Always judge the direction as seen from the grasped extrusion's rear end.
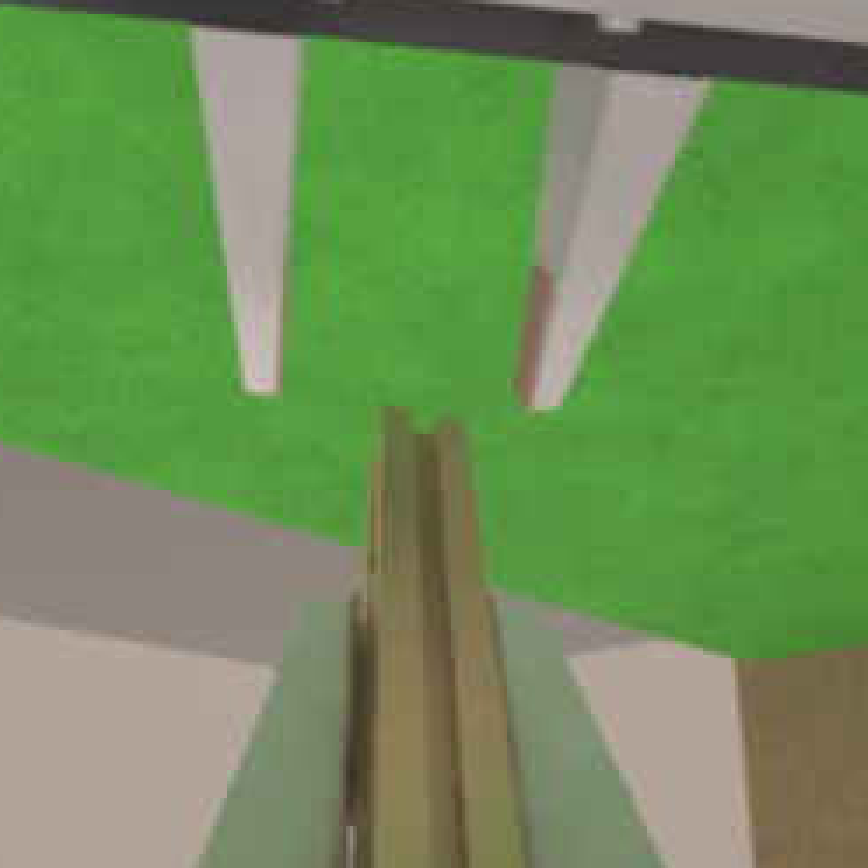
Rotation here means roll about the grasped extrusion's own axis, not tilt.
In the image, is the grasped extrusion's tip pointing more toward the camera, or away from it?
Away
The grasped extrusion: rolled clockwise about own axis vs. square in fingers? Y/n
Yes
